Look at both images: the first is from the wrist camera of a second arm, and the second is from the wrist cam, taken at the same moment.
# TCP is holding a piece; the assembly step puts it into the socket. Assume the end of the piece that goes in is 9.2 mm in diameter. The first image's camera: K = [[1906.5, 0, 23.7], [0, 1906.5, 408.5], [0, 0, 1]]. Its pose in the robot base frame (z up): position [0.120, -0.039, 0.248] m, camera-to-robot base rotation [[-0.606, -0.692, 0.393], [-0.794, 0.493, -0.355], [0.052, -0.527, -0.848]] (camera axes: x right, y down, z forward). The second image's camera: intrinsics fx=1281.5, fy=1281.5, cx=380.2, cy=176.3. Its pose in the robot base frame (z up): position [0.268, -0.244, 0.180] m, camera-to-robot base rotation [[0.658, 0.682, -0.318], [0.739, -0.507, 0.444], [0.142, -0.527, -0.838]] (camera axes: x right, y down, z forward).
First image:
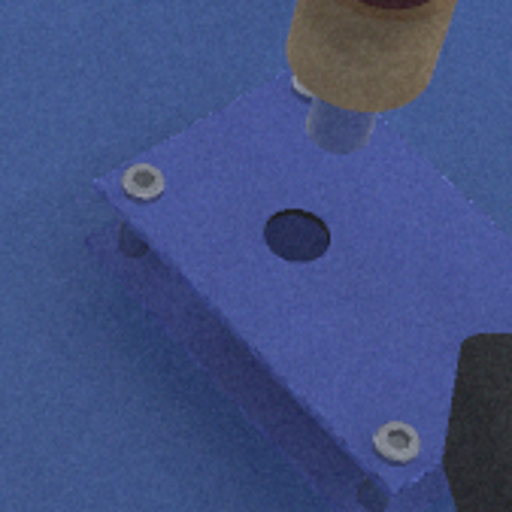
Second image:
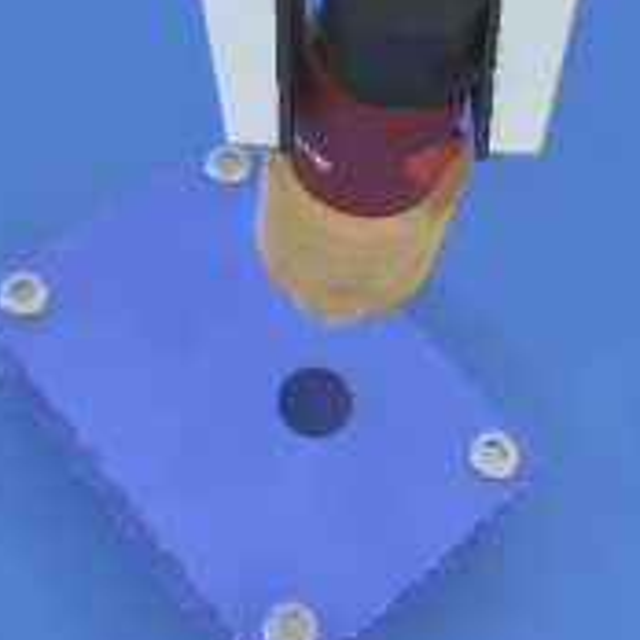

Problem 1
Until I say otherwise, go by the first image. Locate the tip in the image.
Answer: [337, 130]

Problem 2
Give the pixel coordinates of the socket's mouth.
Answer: [297, 235]

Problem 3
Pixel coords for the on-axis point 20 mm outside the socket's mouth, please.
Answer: [321, 151]

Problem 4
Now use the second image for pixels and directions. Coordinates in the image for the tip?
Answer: [331, 293]

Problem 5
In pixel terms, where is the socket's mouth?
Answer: [315, 402]

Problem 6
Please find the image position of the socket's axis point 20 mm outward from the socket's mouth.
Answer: [331, 340]

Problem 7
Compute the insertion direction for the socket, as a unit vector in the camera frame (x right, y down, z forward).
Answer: [-0.14, 0.53, 0.84]

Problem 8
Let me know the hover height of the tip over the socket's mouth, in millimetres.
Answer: 27.8 mm

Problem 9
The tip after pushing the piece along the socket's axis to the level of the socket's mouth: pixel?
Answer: [309, 385]

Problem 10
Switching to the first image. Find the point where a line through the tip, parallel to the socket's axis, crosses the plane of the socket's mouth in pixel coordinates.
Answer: [303, 248]

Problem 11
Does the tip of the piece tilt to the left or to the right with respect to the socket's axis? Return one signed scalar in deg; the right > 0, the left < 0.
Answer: 0.0

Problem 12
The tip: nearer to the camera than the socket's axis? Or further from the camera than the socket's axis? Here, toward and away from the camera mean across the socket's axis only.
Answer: Nearer

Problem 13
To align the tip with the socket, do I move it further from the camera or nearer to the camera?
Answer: Further

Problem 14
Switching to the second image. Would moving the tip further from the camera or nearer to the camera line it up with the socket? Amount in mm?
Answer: Nearer, 2.2 mm

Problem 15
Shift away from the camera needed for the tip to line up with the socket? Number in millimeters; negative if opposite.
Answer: -2.2
